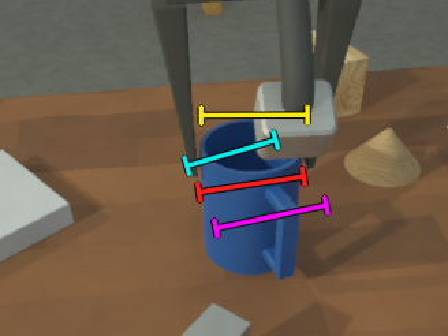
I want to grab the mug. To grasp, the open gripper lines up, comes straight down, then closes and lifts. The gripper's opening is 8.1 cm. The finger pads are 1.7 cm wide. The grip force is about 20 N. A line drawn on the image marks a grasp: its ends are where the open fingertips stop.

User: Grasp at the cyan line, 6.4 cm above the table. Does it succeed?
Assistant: No.
